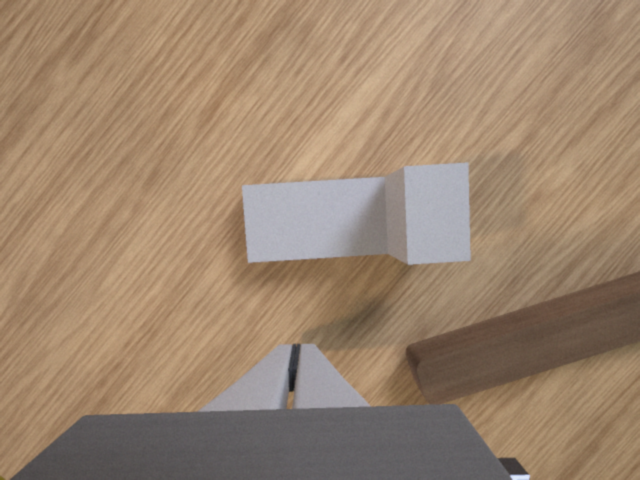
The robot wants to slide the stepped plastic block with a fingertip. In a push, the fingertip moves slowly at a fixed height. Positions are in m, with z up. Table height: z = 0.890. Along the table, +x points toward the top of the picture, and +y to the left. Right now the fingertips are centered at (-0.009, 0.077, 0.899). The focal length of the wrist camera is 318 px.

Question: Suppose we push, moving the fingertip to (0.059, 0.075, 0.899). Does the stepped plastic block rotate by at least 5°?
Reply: Yes.
